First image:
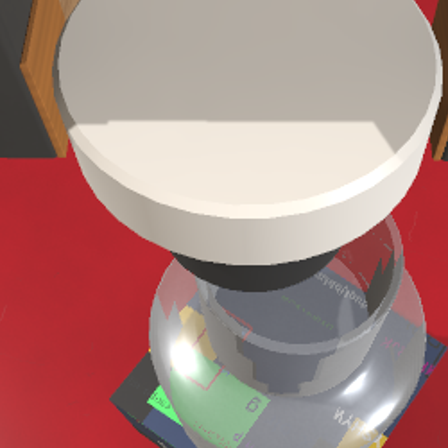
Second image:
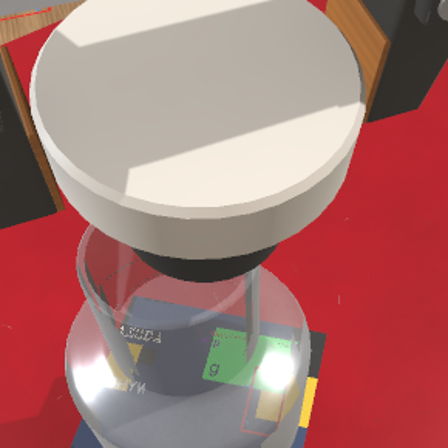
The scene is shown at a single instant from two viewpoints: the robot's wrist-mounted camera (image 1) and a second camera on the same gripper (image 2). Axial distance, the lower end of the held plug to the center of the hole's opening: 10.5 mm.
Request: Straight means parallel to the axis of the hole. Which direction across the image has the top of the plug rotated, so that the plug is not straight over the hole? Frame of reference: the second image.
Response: Right

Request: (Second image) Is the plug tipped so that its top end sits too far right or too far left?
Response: right

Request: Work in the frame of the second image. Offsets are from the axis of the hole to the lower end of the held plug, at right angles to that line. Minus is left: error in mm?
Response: 8.1 mm

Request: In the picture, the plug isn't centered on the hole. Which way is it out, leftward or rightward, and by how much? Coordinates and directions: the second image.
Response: Rightward, 8.1 mm

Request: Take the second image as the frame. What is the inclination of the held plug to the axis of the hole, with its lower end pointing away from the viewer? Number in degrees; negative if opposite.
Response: 7

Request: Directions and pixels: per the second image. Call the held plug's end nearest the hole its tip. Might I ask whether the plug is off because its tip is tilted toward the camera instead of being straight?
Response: No
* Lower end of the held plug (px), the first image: (254, 208)
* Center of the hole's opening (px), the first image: (299, 252)
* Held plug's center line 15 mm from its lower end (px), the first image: (252, 141)
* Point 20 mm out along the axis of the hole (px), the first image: (307, 190)
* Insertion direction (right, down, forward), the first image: [-0.05, 0.28, 0.96]
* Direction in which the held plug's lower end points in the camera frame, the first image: [-0.03, 0.39, 0.92]
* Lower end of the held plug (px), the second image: (204, 210)
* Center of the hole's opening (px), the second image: (167, 250)
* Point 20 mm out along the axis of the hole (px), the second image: (152, 175)
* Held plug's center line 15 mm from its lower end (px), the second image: (202, 152)
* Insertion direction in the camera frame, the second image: [0.03, 0.49, 0.87]
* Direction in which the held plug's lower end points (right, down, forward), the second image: [-0.03, 0.39, 0.92]
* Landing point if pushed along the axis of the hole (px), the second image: (208, 247)
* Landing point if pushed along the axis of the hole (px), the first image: (254, 239)

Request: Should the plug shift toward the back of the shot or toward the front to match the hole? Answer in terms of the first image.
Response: Toward the front

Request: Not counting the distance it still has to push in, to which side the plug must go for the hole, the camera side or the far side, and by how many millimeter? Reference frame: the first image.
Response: To the camera side, 1.9 mm.
